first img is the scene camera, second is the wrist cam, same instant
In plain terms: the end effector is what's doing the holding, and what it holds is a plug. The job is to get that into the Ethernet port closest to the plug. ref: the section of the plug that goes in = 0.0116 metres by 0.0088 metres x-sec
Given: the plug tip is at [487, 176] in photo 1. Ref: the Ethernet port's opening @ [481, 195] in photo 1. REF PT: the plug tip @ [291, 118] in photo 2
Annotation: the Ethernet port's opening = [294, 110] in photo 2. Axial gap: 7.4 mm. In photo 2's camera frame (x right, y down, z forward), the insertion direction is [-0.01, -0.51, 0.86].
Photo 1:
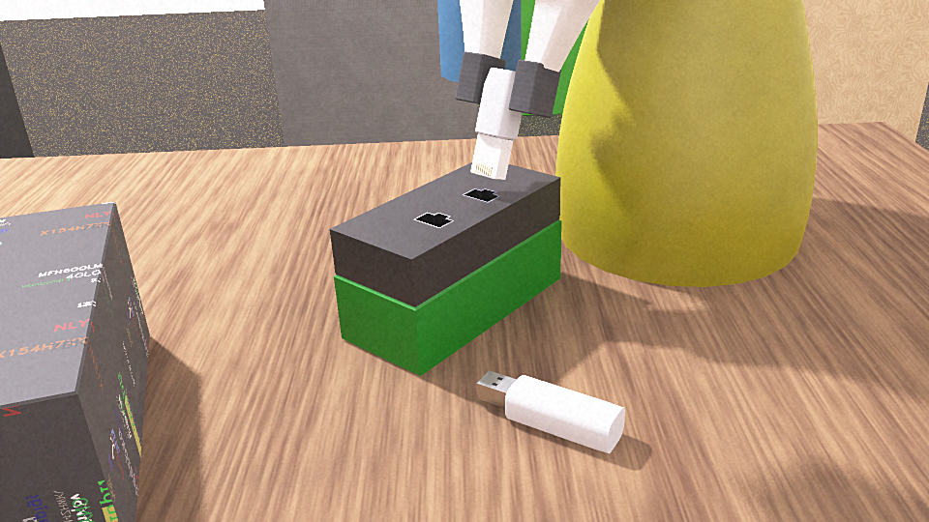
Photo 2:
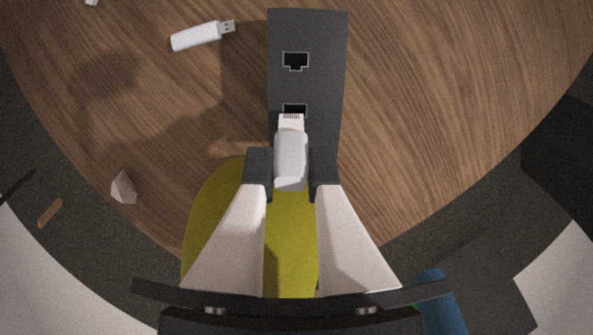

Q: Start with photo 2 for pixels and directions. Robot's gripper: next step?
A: Swing the plug's back end 21 degrees toward the viewer, pivoting on its tip. Move the plug 1.7 mm to the right and 2.1 mm toward the viewer. Then guide it straight in.
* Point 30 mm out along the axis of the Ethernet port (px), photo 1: [478, 118]
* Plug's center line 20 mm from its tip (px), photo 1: [498, 122]
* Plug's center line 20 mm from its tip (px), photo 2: [291, 147]
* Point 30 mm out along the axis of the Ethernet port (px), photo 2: [295, 130]
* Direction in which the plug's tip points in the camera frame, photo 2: [-0.01, -0.79, 0.62]
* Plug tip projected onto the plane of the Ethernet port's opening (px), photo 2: [291, 114]
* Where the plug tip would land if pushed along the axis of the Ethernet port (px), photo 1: [488, 194]
